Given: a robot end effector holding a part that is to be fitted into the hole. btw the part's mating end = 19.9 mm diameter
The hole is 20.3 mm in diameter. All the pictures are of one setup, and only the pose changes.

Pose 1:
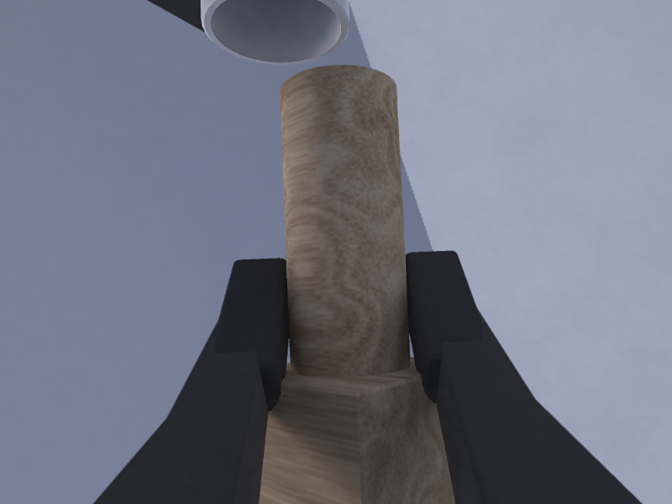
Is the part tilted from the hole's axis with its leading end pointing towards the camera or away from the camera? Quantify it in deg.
0.0 deg

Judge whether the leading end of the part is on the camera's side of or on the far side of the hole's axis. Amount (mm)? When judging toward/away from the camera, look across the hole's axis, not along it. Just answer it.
Far side, 5.4 mm

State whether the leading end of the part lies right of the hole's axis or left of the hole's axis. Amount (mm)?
Right, 9.6 mm
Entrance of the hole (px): [277, 30]
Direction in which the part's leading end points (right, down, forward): [-0.05, -1.00, 0.05]

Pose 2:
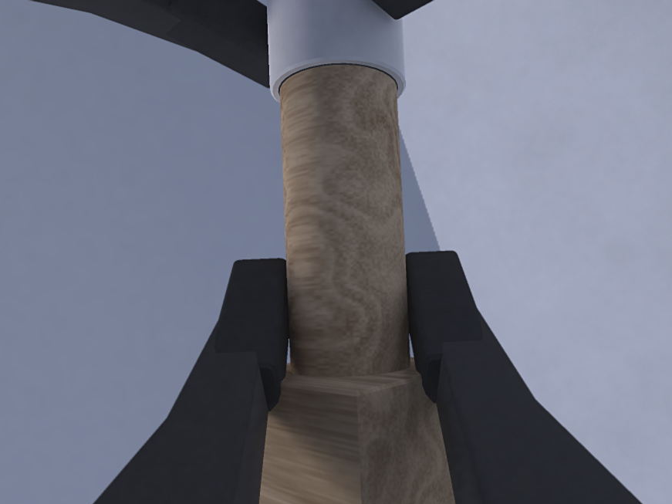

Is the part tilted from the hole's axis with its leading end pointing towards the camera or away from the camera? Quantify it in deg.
0.0 deg

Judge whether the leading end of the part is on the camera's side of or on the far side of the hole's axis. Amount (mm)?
0.0 mm

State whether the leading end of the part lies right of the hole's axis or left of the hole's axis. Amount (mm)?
0.0 mm
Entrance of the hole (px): [338, 92]
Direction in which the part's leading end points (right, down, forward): [-0.05, -1.00, 0.05]

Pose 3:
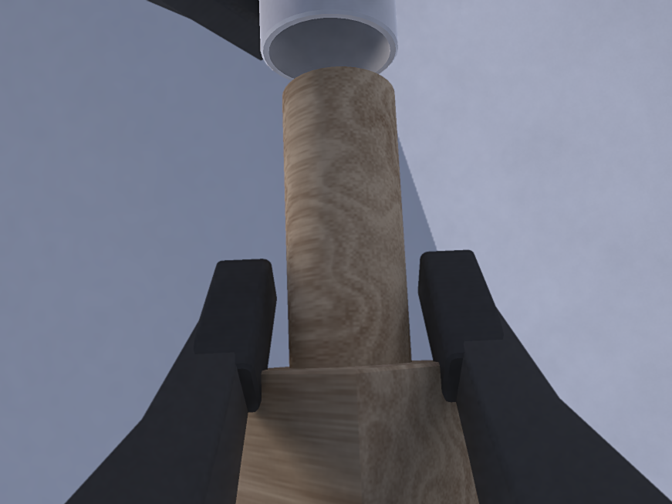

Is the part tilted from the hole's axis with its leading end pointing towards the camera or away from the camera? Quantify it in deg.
Away, 3.6 deg

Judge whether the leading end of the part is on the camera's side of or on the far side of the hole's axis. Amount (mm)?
Far side, 4.6 mm

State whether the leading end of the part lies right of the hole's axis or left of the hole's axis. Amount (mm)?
Right, 1.2 mm
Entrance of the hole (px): [330, 55]
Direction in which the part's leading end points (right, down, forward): [-0.05, -0.99, 0.15]

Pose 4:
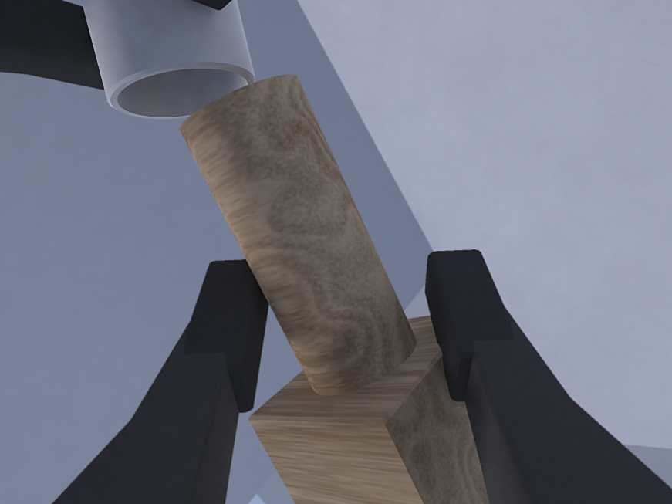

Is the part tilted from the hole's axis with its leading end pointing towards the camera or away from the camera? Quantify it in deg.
Towards, 5.3 deg

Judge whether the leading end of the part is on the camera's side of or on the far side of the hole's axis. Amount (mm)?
Camera's side, 5.1 mm

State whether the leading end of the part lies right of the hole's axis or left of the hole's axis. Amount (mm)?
Right, 7.8 mm
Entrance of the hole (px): [185, 95]
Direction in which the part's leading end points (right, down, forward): [-0.42, -0.89, -0.20]

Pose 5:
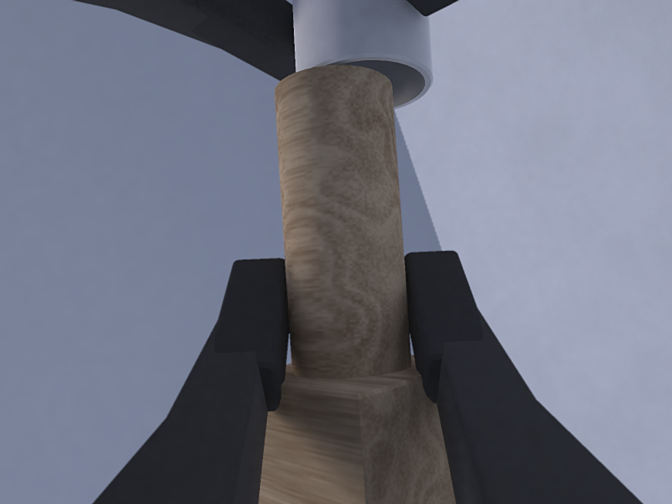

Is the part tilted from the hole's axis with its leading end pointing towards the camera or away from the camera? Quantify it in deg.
Towards, 0.6 deg

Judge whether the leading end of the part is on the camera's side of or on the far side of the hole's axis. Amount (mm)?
Camera's side, 0.2 mm

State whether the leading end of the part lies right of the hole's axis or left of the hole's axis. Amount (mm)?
Left, 5.3 mm
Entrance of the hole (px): [364, 89]
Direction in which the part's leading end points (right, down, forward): [-0.07, -1.00, 0.03]
